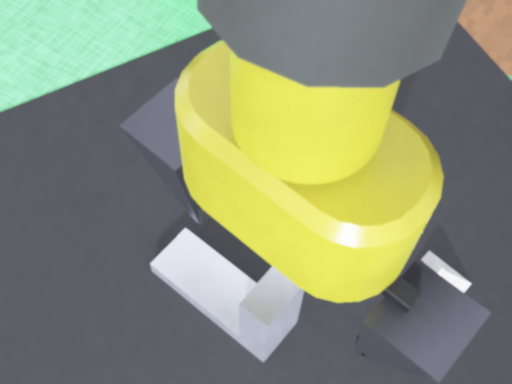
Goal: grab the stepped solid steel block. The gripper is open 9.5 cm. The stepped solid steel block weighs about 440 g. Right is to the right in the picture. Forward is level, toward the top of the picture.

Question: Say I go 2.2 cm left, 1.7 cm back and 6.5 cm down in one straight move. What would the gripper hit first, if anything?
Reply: The stepped solid steel block
